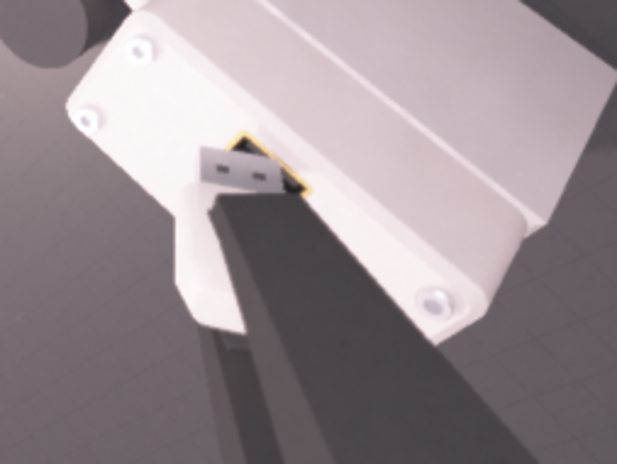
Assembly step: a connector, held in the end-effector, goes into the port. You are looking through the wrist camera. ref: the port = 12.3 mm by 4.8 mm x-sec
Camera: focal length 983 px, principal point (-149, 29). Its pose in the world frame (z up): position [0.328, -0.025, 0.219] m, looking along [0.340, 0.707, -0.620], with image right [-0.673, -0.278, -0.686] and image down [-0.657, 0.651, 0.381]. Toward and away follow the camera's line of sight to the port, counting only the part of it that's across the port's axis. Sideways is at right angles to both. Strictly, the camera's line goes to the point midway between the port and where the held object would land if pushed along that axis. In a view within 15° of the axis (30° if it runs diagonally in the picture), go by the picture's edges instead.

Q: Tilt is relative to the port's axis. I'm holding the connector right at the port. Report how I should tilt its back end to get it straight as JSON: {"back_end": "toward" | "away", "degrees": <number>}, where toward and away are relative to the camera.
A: {"back_end": "away", "degrees": 11.9}
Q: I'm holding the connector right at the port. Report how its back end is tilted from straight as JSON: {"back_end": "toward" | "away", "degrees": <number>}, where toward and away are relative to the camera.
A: {"back_end": "toward", "degrees": 11.9}
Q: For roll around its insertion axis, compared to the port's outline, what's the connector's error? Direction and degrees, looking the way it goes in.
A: Counterclockwise 20.8°
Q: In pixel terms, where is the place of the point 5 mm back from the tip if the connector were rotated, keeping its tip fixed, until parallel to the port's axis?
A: (221, 177)
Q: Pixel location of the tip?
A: (235, 162)
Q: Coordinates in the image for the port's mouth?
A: (267, 169)
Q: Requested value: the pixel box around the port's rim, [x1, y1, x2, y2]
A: [228, 134, 308, 204]
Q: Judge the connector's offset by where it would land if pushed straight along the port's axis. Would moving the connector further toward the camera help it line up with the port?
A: No
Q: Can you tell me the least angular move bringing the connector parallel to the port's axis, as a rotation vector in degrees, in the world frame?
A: [-12, 25, 0]
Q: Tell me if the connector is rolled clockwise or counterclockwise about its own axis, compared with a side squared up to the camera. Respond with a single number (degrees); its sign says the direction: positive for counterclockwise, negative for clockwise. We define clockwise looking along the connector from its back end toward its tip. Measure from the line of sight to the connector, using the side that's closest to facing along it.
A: -16.9
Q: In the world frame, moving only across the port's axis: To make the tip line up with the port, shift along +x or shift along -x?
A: -x
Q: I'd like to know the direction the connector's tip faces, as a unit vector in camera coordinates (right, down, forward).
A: [0.27, -0.48, 0.83]
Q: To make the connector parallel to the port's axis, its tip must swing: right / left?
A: right
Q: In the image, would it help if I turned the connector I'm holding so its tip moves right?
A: Yes
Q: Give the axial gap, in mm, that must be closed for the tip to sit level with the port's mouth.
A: 5 mm
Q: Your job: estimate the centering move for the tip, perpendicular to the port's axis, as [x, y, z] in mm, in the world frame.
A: [-4.2, 0.8, 0.0]
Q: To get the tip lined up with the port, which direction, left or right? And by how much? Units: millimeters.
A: right, 4 mm
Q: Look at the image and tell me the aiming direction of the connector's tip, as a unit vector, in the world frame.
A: [0.41, 0.20, -0.89]
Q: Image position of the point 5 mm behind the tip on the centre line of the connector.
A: (237, 181)
